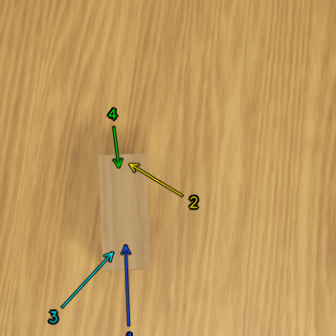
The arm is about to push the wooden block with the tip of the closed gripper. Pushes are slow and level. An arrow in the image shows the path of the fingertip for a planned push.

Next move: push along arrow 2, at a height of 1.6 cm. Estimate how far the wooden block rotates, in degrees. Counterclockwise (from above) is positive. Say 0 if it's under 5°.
25
